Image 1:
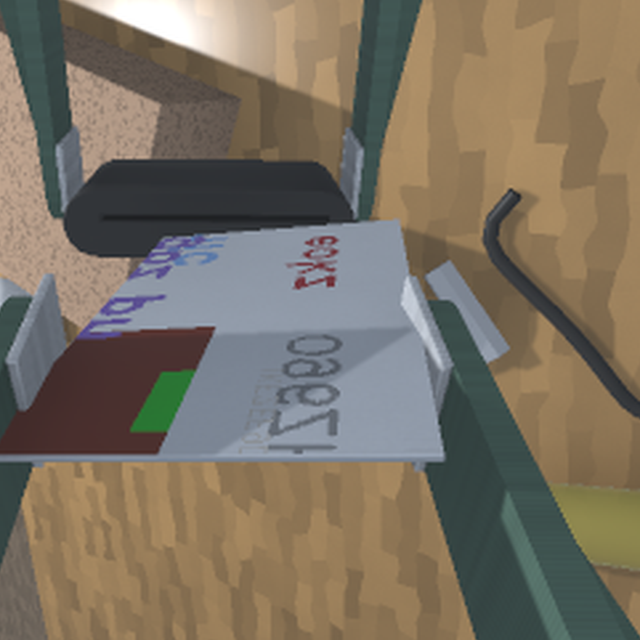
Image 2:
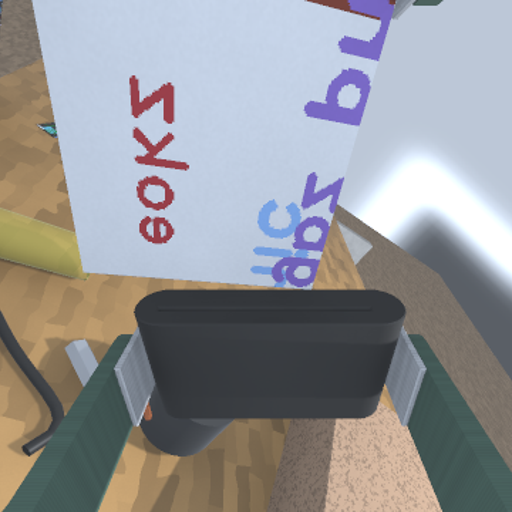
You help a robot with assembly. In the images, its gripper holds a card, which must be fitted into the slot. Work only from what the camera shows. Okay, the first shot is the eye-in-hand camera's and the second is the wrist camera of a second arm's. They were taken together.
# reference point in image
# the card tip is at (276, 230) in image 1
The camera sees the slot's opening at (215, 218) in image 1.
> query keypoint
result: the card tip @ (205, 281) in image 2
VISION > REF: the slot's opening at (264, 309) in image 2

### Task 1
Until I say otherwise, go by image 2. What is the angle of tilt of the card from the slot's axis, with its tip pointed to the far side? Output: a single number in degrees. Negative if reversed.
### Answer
1
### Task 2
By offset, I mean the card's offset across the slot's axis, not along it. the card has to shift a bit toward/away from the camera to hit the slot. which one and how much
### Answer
toward, 2.0 mm
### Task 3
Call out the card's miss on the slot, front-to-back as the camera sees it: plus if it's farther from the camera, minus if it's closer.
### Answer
+2.0 mm
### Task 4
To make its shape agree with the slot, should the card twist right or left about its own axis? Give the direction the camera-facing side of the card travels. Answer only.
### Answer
Left
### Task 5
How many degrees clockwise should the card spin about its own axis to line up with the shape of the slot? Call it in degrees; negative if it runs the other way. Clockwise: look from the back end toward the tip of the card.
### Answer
8
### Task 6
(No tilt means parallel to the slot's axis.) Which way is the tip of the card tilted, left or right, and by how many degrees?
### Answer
Left, 10 degrees
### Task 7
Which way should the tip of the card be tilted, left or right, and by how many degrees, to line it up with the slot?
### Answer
Right, 10 degrees
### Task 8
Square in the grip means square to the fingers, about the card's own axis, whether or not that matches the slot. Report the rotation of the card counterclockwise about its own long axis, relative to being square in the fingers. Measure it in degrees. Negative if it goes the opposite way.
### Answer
8
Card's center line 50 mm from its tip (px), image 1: (241, 322)
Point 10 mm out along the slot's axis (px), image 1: (213, 231)
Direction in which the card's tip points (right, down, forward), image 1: [0.18, -0.41, 0.89]
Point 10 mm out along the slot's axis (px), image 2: (264, 274)
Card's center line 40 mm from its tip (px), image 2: (218, 78)
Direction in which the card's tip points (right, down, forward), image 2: [-0.17, 0.75, 0.64]
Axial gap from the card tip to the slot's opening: 8.0 mm
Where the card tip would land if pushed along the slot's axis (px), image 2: (209, 308)
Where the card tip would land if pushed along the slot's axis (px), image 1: (274, 220)
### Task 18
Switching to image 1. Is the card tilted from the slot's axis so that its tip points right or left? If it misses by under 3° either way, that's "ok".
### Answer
Right
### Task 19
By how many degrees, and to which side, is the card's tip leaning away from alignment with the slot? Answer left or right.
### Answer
10 degrees, right
